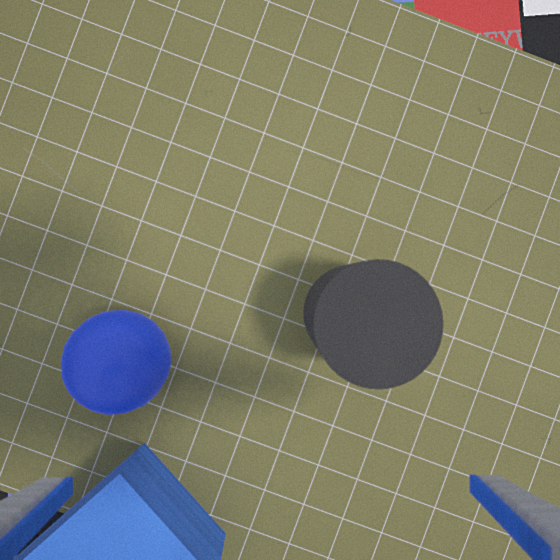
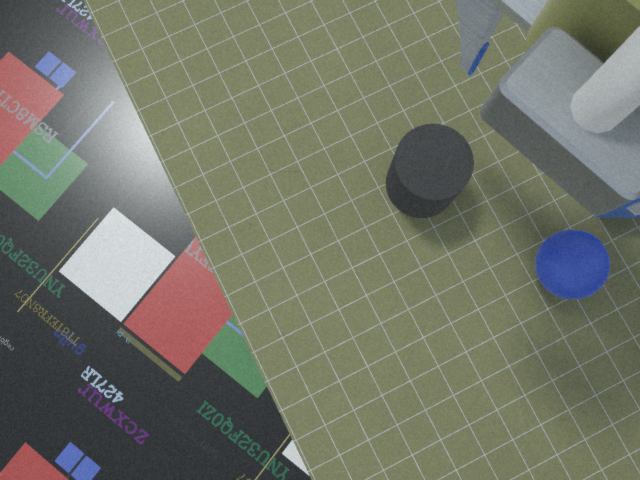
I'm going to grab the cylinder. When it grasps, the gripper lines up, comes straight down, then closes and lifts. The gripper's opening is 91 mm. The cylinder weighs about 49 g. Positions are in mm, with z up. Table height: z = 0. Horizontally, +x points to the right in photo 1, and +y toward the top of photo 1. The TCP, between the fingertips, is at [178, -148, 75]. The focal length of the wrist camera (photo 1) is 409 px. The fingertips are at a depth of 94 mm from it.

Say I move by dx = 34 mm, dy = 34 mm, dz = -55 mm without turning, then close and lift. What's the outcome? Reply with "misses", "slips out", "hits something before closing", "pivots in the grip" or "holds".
holds
